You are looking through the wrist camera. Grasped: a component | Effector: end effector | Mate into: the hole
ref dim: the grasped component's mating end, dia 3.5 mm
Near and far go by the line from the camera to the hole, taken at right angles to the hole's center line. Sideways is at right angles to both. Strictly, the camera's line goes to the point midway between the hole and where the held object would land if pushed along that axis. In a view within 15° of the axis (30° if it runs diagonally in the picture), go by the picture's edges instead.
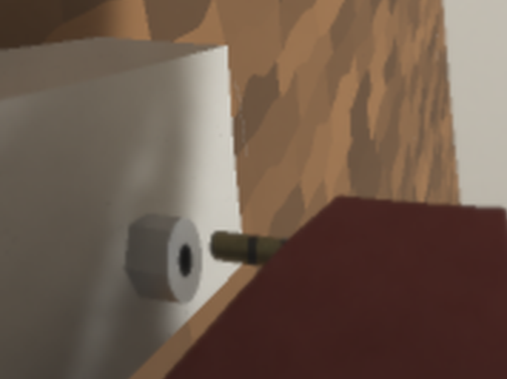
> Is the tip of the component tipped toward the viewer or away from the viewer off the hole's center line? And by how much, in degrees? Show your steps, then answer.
If it were straight, the component would be seen about 69° from end-on
It's seen about 79° from end-on
Its tail end leans 79 - 69 = 10° away from the viewer, so its tip points toward the viewer
Answer: toward, 10°
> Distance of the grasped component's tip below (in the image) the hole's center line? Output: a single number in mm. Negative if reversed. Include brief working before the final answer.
Tip at (211, 244), hole at (185, 260)
Gap along the axis ≈ 2.6 mm
Pushed straight in, it lands at (190, 242)
Its miss has a component of 18.8 px toward the top of the picture
Scale that way ≈ 8.77 px/mm
Offset = 18.8 / 8.77 = 2.1 mm
Answer: -2.1
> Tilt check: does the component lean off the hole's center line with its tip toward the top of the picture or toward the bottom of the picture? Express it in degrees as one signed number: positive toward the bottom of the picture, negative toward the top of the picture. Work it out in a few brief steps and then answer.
Tip at (211, 244)
10 mm back along its center line: (302, 255)
If it were straight, that would be at (299, 252)
The difference has a component of 3.2 px toward the bottom of the picture
At about 8.87 px/mm, that's 3.2 / 8.87 = 0.4 mm
Its tail end leans asin(0.4 / 10) = 2° that way, so its tip points toward the top of the picture
Answer: -2
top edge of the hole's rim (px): (185, 243)
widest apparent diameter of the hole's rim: 34 px
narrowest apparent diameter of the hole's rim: 14 px
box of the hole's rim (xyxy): [178, 243, 191, 277]
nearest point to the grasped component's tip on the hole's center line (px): (206, 263)
